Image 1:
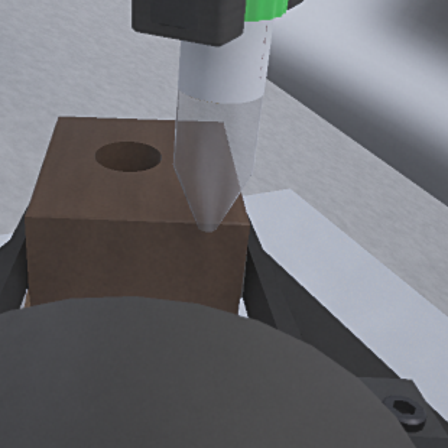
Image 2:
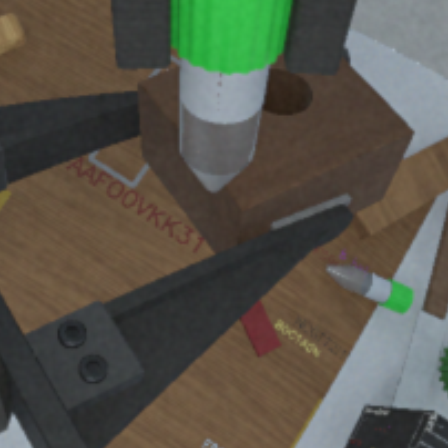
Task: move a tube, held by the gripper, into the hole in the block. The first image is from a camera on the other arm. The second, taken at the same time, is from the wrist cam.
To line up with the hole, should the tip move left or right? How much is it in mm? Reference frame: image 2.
Right, 10.9 mm
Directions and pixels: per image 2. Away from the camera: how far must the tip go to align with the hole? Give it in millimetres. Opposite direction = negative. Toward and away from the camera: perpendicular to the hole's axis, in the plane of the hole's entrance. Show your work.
Image 2: tip at (213, 184), hole at (279, 91)
Image 1: tip at (207, 226), hole at (128, 156)
Let g be the gap along the axis, d the offset away from image 2's camera, and s the offset to the right in image 2
s ≈ -10.9 mm
In image 2 it looks -21.4 mm out along the axis: 0.71 g + 0.71 d + 0.03 s = -21.4
In image 1 it looks 14.8 mm across the axis (right is positive): -0.74 d + 0.67 s = 14.8
Solving: g = 0.2 mm, d = -29.9 mm
Answer: 29.9
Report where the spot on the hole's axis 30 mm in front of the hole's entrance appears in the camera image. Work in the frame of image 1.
(132, 23)
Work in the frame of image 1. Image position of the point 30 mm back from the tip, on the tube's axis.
(222, 70)
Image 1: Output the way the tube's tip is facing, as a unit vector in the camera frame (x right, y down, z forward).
[-0.03, 0.89, 0.45]
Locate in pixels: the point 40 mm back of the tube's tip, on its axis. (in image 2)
(227, 37)
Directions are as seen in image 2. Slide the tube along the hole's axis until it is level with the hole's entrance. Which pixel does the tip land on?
(213, 185)
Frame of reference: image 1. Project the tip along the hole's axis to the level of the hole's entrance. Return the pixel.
(207, 227)
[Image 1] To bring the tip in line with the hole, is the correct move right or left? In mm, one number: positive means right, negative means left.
-16.6
